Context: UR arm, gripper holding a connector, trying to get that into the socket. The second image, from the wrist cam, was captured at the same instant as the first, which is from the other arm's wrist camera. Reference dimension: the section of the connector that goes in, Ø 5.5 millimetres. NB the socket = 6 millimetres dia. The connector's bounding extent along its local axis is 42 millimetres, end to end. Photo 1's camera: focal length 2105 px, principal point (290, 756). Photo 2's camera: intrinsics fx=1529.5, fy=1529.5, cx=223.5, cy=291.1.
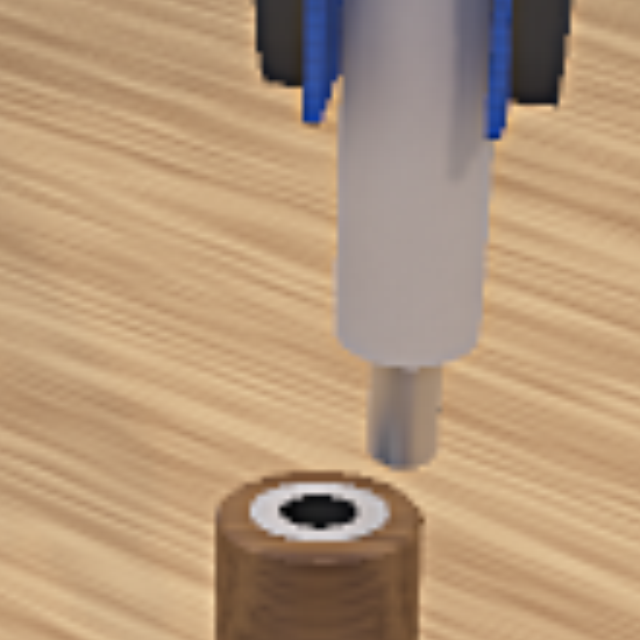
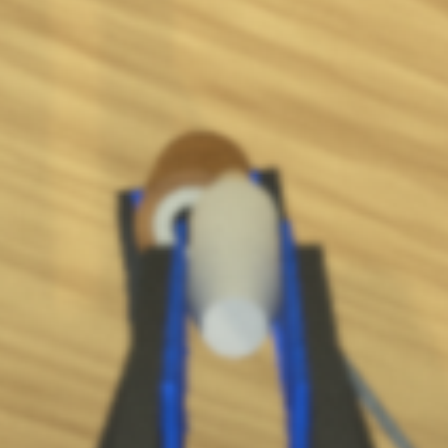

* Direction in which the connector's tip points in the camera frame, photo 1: [0.00, 0.75, 0.66]
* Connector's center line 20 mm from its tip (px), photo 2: (234, 248)
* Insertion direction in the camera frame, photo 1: [-0.01, 0.85, 0.53]
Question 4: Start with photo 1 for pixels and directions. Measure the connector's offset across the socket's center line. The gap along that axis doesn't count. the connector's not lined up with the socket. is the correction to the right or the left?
to the left
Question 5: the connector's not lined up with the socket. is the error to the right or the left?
to the right
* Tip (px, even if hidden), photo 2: (233, 188)
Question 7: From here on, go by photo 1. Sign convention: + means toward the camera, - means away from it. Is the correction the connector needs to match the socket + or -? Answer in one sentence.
The correction is +.
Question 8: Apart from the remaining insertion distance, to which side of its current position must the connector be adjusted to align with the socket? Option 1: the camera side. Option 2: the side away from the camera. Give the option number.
1
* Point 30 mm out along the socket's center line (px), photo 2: (181, 281)
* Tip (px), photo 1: (401, 457)
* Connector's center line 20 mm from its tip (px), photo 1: (412, 216)
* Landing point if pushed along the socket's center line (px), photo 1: (400, 487)
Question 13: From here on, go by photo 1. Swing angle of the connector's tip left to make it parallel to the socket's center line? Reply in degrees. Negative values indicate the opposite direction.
0
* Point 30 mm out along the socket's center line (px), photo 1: (327, 106)
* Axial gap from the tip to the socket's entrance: 0.25 cm
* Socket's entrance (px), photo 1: (319, 511)
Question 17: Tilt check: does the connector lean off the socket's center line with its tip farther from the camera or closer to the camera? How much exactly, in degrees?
10° farther
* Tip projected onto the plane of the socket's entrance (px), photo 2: (233, 185)
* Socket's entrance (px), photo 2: (193, 226)
